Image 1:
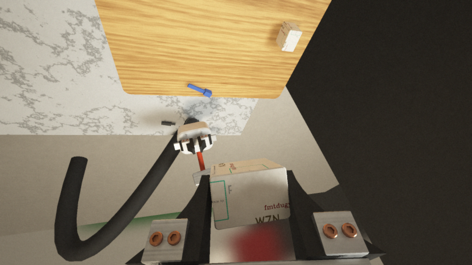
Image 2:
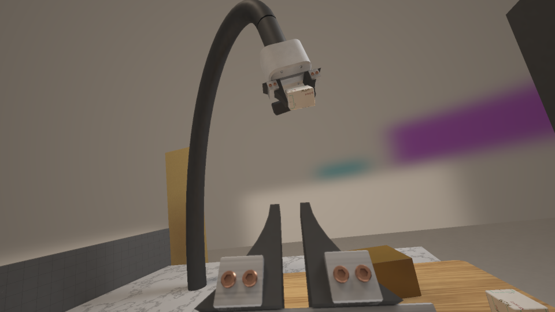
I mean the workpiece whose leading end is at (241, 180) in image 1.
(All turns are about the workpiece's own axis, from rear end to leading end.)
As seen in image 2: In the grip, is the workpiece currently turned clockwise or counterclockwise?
Clockwise
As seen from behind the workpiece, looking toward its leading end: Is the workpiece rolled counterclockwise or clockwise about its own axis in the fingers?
Counterclockwise
